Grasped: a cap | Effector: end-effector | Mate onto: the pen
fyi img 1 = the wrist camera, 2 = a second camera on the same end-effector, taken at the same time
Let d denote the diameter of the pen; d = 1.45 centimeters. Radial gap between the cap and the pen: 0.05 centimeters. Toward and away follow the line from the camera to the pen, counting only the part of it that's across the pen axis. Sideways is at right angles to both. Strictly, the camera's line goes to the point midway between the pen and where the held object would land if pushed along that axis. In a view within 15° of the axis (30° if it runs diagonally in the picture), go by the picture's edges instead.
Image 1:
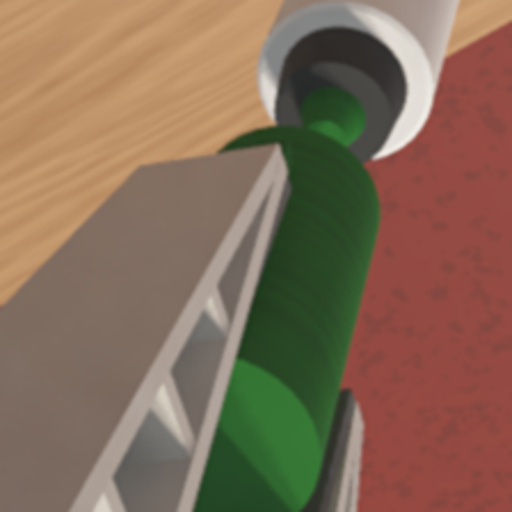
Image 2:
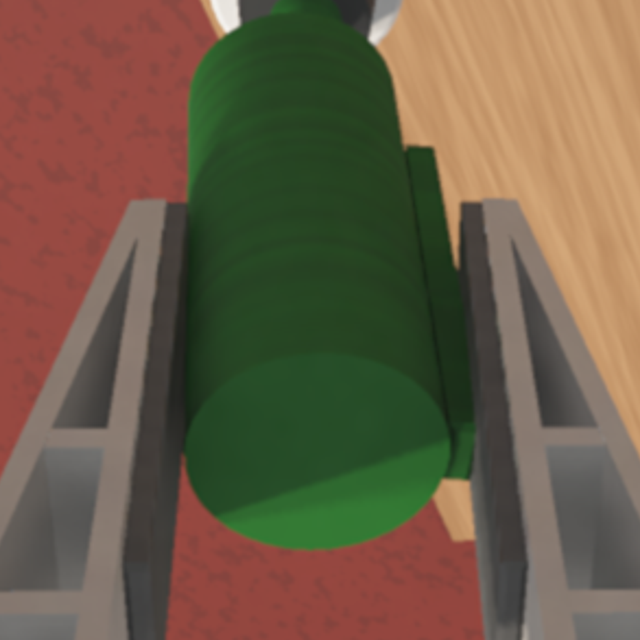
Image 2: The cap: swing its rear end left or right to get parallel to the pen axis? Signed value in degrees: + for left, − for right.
3.4
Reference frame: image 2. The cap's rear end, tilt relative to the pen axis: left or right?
right
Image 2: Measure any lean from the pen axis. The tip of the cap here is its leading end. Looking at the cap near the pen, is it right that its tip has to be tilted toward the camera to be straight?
No
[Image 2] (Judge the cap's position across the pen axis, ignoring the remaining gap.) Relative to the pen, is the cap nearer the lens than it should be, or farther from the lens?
Nearer
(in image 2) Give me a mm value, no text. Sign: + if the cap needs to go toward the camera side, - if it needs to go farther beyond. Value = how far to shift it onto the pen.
-1.7
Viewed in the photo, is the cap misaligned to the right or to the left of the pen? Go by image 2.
Left
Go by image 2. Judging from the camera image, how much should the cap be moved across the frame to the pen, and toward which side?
1.0 mm toward the right
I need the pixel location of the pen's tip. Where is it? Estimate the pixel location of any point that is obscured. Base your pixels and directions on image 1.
(324, 138)
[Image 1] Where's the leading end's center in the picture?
(289, 207)
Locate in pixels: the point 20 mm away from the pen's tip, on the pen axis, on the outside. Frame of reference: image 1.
(292, 229)
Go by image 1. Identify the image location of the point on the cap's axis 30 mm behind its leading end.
(240, 350)
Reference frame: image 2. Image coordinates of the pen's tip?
(304, 48)
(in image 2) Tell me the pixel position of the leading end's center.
(292, 101)
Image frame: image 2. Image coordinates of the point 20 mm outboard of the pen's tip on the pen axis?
(301, 154)
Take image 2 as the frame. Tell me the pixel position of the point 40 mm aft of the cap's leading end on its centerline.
(312, 391)
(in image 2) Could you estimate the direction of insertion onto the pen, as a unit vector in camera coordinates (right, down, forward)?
[0.01, -0.55, 0.84]
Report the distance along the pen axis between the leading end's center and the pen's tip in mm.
13.4 mm
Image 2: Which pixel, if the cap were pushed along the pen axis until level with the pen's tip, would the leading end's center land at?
(295, 32)
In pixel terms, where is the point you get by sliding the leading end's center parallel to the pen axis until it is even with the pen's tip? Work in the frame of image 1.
(311, 148)
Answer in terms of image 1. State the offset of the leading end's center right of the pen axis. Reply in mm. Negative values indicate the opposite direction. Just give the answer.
-1.0
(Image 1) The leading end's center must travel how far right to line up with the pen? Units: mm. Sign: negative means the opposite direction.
1.0
